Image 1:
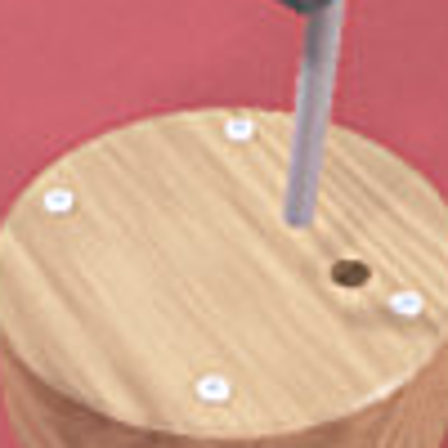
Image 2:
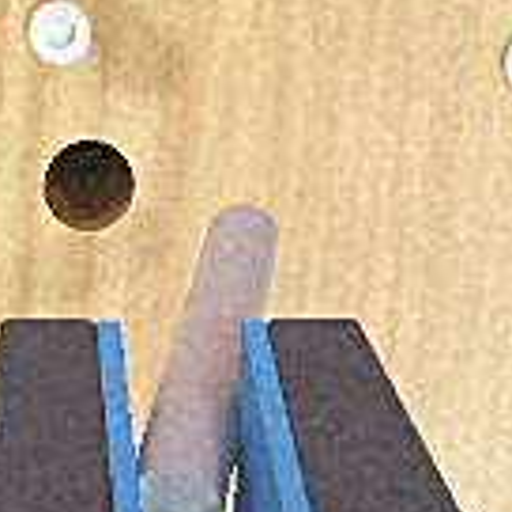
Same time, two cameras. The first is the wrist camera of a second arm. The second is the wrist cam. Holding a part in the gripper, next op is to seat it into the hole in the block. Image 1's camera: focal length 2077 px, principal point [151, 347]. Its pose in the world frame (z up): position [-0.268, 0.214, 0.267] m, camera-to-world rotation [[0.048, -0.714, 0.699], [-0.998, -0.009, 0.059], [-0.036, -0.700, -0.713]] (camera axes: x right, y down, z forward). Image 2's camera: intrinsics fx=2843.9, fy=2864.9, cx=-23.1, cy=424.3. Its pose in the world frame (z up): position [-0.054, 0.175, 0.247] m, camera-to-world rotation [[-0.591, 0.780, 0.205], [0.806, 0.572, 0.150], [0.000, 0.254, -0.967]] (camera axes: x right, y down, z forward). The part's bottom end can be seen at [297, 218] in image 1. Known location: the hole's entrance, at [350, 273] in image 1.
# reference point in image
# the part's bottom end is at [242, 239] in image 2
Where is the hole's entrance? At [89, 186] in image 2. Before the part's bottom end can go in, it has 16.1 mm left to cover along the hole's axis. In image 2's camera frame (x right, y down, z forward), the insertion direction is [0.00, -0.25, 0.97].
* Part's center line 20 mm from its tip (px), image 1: [312, 105]
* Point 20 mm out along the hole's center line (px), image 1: [354, 176]
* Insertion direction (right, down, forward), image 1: [0.04, 0.70, 0.71]
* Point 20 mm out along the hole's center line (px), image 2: [100, 238]
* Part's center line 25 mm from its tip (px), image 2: [217, 337]
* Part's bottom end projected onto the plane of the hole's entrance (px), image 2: [222, 197]
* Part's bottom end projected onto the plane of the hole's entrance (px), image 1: [296, 295]
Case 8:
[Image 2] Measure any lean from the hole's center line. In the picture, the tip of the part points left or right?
right
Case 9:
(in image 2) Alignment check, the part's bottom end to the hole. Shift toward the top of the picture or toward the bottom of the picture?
Up
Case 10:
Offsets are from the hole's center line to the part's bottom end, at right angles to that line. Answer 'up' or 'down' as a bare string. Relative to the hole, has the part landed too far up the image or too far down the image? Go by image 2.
down
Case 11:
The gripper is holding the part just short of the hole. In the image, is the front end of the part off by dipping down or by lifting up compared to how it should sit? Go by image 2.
up
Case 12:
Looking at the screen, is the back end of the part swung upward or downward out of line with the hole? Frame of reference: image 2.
downward
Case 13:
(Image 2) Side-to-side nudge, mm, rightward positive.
-9.8 mm
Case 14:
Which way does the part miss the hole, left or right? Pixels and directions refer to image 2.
right
